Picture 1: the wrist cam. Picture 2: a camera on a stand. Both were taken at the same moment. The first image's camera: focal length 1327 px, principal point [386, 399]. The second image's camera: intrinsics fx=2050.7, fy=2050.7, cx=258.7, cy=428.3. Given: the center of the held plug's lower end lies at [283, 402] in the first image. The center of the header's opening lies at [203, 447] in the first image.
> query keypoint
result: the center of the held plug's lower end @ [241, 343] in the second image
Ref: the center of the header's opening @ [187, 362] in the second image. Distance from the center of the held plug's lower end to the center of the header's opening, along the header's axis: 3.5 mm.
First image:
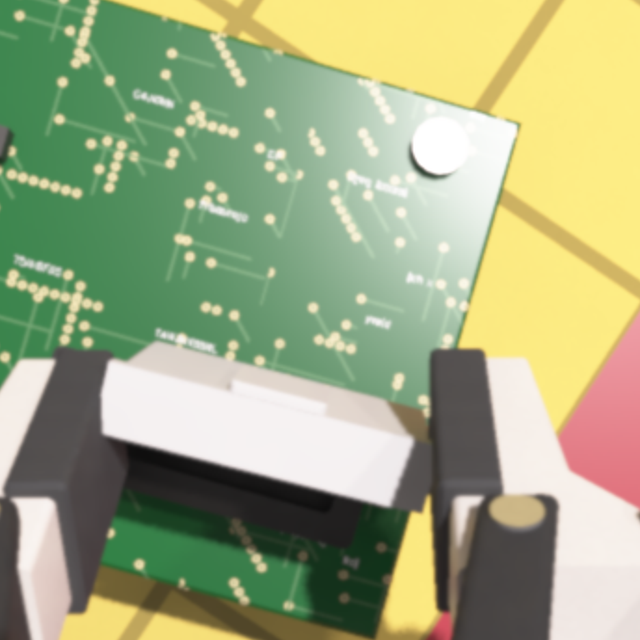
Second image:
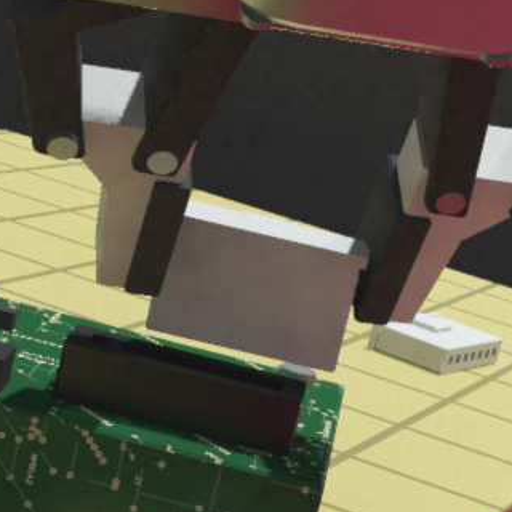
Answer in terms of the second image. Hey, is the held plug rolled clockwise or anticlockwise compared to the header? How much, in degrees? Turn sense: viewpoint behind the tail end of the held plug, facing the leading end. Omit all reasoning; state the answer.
anticlockwise, 2°
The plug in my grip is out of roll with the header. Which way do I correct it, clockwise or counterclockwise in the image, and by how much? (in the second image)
Clockwise, by 2°.
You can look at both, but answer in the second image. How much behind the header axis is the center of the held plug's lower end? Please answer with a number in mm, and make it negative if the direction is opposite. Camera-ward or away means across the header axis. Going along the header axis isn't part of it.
7.2
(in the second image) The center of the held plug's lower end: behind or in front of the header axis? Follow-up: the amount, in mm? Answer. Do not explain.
behind, 7.2 mm
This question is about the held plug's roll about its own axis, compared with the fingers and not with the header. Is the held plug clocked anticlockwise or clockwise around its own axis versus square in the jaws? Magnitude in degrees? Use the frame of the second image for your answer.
clockwise, 15°
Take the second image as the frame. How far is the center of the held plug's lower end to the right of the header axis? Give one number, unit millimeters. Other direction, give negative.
8.0
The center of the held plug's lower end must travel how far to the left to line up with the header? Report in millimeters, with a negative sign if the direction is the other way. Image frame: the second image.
8.0
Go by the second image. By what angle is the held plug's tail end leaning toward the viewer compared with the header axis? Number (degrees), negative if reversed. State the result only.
11
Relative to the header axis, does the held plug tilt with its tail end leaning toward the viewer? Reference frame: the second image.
yes
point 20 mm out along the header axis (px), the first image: [189, 451]
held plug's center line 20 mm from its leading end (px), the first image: [268, 436]
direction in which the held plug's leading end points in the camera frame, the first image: [0.00, -0.17, 0.99]
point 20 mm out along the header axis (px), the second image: [215, 245]
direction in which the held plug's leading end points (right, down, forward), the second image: [-0.20, 0.87, 0.45]
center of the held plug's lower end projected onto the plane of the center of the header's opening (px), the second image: [236, 363]
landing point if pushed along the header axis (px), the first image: [284, 403]
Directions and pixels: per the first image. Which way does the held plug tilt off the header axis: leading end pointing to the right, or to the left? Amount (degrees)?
right, 3°
